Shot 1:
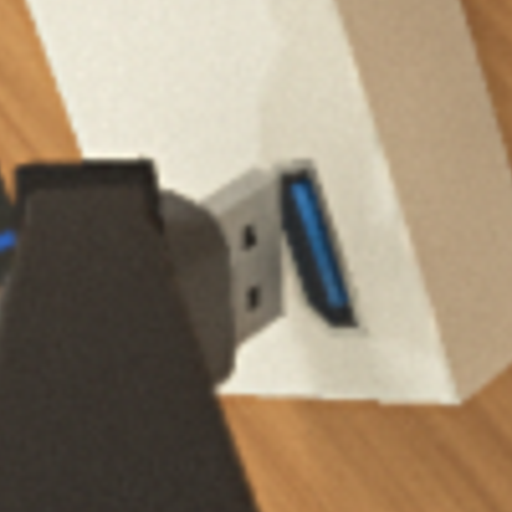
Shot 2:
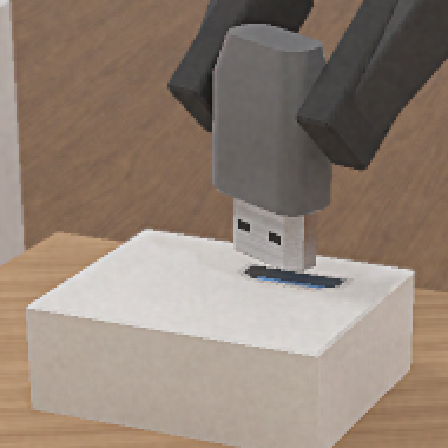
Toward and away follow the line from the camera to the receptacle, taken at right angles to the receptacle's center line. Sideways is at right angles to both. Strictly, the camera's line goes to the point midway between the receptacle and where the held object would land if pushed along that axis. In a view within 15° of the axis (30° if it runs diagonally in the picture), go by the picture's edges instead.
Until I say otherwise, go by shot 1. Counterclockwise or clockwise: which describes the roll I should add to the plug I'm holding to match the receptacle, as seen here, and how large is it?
Counterclockwise, 22.1°.
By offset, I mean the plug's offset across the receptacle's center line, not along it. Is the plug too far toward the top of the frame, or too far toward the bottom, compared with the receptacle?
Too far toward the top
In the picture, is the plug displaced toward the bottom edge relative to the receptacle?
No
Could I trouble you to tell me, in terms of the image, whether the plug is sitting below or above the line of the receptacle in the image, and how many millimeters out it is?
Above, 3.2 mm
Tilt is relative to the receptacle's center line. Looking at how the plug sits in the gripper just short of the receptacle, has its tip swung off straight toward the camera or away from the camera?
Its tip has swung 2.7° toward the camera.
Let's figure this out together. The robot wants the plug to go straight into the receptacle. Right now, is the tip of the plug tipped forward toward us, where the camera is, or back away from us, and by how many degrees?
Forward toward us, 2.7 degrees.
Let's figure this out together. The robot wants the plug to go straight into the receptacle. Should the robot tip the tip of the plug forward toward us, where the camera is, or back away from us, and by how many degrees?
Back away from us, 2.7 degrees.
